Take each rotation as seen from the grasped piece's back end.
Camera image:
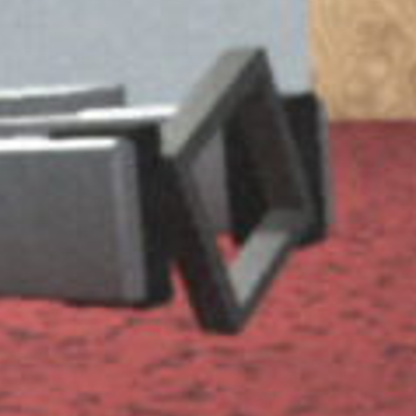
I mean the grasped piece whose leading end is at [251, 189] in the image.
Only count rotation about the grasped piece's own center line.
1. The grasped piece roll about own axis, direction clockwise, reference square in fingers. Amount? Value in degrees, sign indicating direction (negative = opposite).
26
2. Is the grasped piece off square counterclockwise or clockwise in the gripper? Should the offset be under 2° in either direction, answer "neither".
Clockwise
